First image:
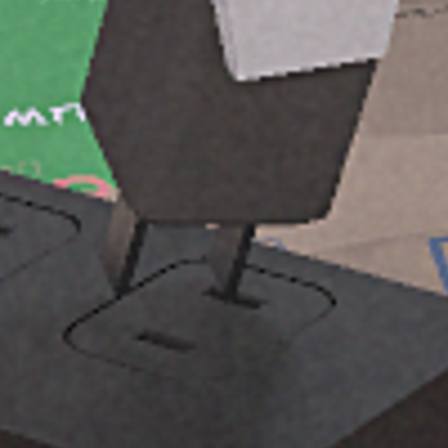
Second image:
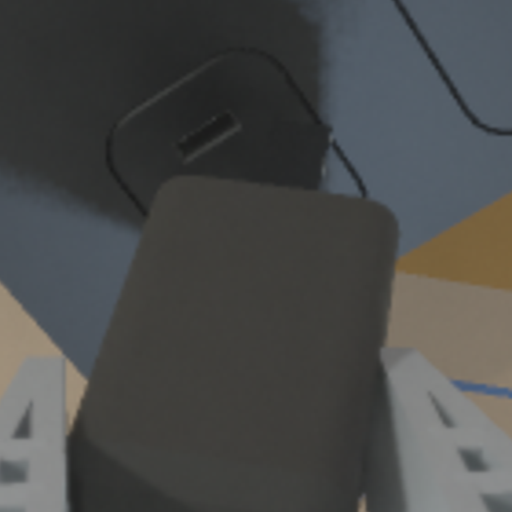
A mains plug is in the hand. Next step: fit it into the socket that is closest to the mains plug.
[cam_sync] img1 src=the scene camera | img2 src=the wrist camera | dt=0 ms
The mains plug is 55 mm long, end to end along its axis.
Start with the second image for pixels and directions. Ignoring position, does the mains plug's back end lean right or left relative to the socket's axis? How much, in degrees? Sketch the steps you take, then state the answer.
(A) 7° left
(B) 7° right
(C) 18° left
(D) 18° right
Tip at [299, 173]
30 mm back along its center line: [250, 364]
If it were straight, that would be at [342, 319]
The difference has a component of 100.9 px left
At about 10.81 px/mm, that's 100.9 / 10.81 = 9.3 mm
Its back end leans asin(9.3 / 30) = 18° that way, so its tip points right
Answer: C
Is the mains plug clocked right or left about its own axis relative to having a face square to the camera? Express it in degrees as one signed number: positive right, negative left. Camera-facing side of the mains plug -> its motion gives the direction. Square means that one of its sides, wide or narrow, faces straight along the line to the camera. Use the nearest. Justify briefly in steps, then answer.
Across its tip, its midline runs from [270, 170] to [328, 177]
Square to the camera, that would run from [271, 166] to [327, 180]
So it's rolled about 8° left
Answer: -8
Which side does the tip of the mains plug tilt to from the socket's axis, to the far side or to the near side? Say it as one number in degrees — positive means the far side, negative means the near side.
-7
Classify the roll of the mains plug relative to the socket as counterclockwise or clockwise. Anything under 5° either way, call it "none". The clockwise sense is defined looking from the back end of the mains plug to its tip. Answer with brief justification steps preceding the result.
Across its tip, its midline runs from [270, 170] to [328, 177]
Matched to the socket, that would run from [275, 183] to [324, 163]
So it's rolled about 35° clockwise
Answer: clockwise
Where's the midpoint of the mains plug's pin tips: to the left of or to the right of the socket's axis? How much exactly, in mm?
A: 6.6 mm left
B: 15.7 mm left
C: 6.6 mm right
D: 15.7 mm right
C
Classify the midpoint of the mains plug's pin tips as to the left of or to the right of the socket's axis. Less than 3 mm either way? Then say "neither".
right
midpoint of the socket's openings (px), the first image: [200, 318]
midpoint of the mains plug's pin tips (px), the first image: [166, 279]
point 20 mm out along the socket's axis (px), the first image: [193, 151]
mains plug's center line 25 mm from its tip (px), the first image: [220, 98]
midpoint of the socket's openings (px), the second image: [238, 179]
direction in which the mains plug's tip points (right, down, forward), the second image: [0.23, -0.66, 0.72]
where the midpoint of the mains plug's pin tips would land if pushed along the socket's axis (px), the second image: [296, 164]
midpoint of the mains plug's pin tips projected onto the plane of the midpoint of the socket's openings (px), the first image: [167, 297]
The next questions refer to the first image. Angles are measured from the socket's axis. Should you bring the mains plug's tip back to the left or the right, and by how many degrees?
The right, 15°
